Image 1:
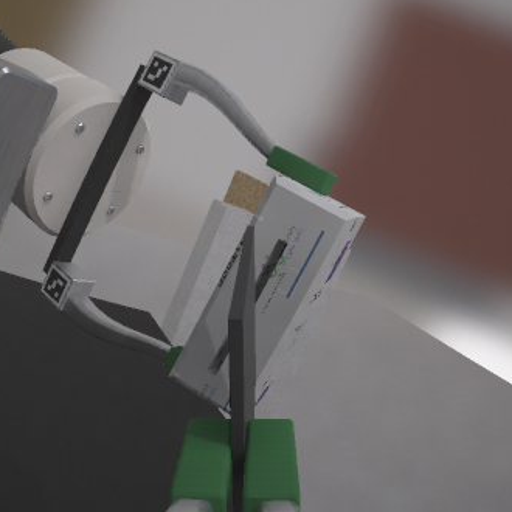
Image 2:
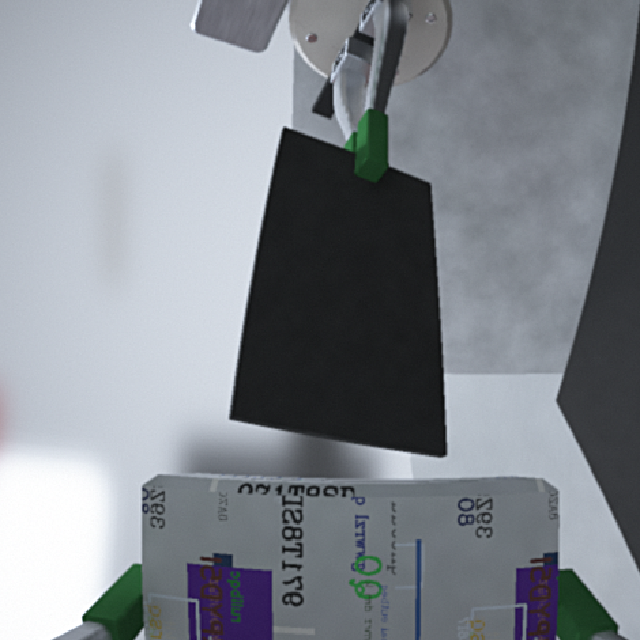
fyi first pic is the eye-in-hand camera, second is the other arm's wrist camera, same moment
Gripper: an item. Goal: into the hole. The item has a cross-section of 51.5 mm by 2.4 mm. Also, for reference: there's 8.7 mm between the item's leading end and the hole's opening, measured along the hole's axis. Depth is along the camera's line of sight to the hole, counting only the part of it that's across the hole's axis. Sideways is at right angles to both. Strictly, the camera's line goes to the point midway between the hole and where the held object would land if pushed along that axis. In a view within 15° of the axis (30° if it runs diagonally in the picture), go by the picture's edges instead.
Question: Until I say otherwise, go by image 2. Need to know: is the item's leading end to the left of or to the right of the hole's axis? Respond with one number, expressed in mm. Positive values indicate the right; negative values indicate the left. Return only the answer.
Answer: -4

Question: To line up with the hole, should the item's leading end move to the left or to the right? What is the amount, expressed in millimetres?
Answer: Right, 4 mm

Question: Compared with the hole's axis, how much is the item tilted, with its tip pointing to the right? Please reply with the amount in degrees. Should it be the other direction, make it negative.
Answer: -1

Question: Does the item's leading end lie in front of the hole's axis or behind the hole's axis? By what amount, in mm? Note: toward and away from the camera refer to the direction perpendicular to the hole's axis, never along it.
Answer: Behind, 2 mm

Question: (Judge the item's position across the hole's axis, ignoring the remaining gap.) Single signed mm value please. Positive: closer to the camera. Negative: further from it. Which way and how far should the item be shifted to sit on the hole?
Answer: 2

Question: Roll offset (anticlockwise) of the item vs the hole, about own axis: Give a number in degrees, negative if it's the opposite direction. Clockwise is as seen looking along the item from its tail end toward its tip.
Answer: +28

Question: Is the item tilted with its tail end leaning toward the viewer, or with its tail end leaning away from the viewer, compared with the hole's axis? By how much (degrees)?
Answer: Away, 16°

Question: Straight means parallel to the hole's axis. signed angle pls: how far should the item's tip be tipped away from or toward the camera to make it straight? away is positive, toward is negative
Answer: +16°

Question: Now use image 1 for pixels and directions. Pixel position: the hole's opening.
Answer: (246, 309)

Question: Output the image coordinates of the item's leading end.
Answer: (251, 305)

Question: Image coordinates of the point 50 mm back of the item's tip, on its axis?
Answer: (246, 367)

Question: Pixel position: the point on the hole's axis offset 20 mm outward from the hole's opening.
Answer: (228, 320)

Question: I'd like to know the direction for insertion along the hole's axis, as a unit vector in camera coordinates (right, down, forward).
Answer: [0.23, 0.12, 0.96]

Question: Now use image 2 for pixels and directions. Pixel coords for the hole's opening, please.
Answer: (366, 481)

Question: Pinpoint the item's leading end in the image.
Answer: (345, 440)

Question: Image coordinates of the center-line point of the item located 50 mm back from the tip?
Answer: (353, 257)

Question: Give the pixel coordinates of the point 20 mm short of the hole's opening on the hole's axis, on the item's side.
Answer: (366, 388)

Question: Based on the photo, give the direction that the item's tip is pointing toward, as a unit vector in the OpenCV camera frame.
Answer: [-0.02, 0.86, -0.51]

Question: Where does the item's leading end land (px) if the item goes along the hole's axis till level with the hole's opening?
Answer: (345, 480)

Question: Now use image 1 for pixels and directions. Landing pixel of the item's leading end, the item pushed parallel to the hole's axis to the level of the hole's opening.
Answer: (258, 301)

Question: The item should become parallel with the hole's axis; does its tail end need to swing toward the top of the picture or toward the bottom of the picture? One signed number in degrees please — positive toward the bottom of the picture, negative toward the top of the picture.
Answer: -14

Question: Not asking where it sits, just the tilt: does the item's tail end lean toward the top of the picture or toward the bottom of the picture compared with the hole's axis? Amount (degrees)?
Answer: Down, 14°
